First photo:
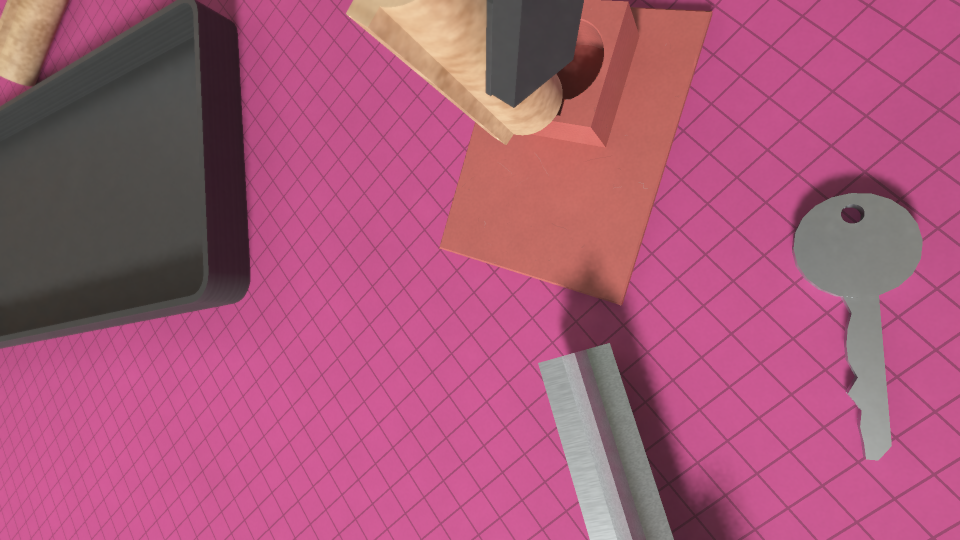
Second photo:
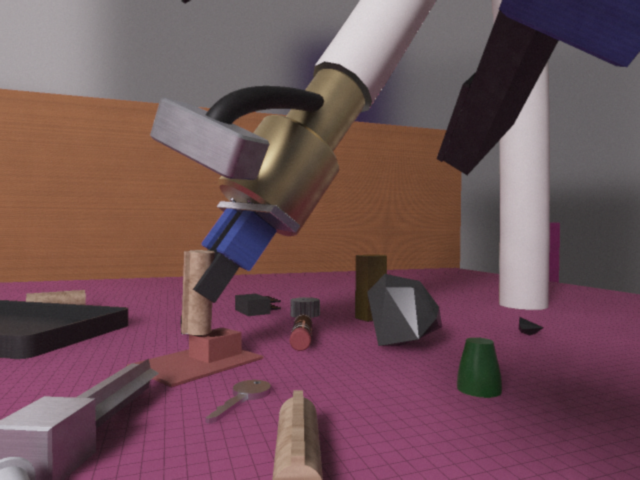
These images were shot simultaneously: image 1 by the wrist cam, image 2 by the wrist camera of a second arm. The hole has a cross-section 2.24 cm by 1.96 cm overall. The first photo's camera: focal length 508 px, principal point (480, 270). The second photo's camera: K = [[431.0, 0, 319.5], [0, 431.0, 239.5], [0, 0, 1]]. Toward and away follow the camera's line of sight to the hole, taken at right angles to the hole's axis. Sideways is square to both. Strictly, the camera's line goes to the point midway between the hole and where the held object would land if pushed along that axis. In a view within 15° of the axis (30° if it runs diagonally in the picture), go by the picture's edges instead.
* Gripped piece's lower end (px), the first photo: (526, 98)
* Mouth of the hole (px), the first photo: (561, 59)
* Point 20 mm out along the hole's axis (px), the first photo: (531, 15)
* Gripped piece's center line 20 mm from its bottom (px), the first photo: (496, 62)
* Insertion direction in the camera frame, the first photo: [0.44, 0.07, 0.90]
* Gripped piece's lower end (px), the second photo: (198, 331)
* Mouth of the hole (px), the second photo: (215, 333)
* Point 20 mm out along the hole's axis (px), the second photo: (215, 305)
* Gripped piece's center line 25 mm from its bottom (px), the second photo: (200, 296)
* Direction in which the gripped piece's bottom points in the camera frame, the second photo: [-0.06, 1.00, 0.08]
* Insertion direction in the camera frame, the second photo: [0.00, 1.00, 0.03]
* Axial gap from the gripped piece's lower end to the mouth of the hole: 3 mm
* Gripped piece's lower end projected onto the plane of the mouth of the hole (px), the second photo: (198, 335)
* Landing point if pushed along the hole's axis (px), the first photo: (530, 102)

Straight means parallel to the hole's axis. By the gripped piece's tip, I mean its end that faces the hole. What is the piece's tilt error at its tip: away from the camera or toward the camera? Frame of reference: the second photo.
The tip is off by 3° away from the camera.

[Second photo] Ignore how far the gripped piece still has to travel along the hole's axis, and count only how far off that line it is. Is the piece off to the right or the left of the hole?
It's off to the left.

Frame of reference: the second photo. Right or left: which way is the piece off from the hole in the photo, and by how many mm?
Left, 12 mm

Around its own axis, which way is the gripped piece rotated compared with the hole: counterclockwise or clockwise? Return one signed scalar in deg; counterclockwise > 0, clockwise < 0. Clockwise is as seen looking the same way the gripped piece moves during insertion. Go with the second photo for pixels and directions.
-19

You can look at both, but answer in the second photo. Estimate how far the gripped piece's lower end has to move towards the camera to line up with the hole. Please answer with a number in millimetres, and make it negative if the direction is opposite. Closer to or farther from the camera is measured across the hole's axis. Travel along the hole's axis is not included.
-2

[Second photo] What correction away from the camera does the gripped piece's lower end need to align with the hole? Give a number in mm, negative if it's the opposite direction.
2

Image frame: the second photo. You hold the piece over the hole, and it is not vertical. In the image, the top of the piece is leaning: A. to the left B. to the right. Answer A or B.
B

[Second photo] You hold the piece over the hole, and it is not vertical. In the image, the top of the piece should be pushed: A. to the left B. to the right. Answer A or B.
A
